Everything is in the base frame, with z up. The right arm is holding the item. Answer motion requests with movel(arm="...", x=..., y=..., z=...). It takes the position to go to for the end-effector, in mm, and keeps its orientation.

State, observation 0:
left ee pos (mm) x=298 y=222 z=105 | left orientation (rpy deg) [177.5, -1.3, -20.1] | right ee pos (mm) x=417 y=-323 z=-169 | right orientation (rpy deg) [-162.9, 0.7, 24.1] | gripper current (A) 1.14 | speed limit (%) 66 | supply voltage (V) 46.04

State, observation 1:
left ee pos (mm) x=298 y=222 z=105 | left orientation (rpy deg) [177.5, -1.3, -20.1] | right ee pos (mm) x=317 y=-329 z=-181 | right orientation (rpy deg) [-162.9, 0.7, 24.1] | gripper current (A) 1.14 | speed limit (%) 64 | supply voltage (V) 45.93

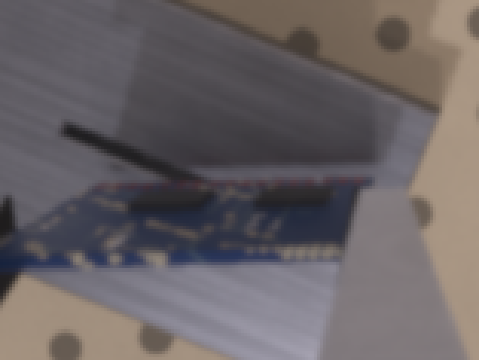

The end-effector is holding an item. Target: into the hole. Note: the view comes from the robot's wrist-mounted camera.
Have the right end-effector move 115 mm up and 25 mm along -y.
movel(arm="right", x=317, y=-354, z=-66)
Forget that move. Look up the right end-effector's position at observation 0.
x=417 y=-323 z=-169
